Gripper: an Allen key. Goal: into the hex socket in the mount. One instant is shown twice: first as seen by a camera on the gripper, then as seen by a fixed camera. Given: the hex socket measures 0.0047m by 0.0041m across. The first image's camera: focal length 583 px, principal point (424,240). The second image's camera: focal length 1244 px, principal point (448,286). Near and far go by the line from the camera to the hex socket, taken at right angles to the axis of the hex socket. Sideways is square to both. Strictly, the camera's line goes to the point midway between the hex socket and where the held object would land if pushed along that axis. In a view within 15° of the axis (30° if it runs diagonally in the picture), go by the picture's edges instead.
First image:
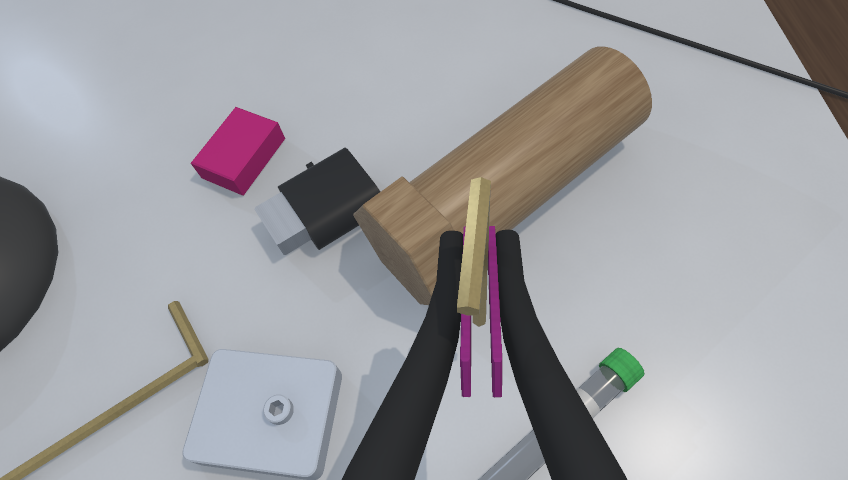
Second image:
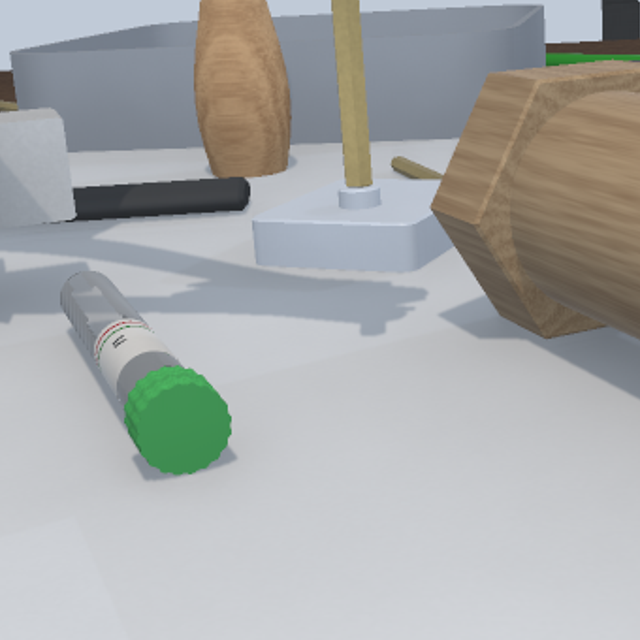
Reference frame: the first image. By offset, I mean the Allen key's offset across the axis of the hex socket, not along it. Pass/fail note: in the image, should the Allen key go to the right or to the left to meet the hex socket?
To the left
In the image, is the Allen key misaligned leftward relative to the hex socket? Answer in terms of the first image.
No
